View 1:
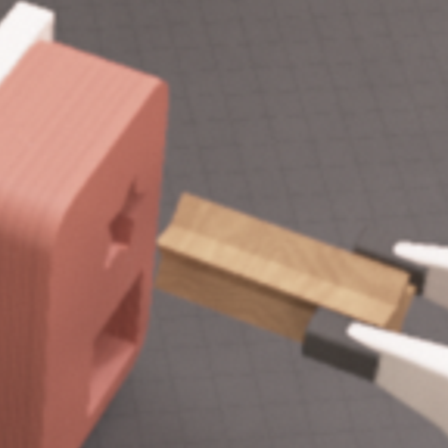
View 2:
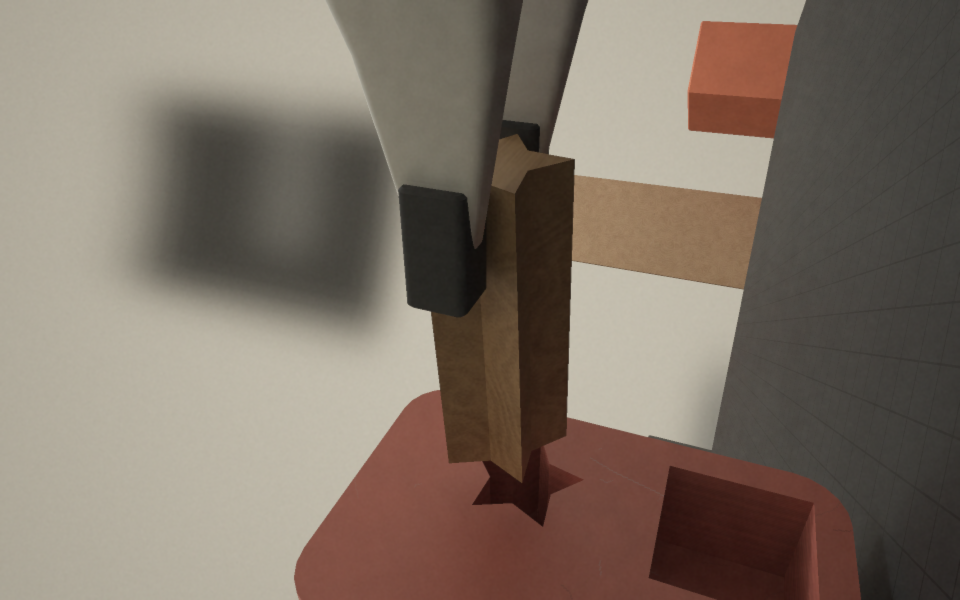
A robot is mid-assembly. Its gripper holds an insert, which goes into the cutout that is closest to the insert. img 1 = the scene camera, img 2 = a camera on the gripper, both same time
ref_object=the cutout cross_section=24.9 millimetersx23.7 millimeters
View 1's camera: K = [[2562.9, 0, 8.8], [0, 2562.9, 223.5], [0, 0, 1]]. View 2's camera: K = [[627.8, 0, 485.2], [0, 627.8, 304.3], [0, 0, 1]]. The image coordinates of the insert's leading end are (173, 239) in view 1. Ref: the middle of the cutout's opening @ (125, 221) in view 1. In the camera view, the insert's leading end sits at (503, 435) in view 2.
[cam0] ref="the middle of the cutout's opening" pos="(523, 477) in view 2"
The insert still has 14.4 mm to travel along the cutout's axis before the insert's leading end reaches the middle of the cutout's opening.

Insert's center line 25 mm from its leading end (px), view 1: (268, 274)
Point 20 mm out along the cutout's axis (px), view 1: (199, 249)
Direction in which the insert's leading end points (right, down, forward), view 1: [-0.88, -0.33, 0.35]
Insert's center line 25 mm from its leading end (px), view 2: (498, 335)
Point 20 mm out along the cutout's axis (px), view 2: (524, 408)
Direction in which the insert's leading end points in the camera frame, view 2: [0.05, 0.83, 0.56]
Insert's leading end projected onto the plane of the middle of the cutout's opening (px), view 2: (503, 484)
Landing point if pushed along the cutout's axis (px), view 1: (120, 219)
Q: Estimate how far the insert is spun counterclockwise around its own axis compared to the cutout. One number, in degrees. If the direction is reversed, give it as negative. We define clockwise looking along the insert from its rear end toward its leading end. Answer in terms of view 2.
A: 0
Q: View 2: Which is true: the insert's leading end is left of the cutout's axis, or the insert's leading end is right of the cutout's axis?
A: Left
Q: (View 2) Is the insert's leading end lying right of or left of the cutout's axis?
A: Left
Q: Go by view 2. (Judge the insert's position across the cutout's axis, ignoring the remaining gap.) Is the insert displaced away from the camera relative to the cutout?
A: No
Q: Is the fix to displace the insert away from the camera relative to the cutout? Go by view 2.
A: Yes
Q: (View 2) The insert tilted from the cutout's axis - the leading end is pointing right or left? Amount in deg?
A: Right, 2°
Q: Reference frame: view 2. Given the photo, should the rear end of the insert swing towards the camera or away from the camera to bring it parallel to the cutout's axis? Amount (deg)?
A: Away, 1°
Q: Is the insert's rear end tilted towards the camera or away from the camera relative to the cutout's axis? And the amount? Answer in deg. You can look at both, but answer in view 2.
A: Towards, 1°
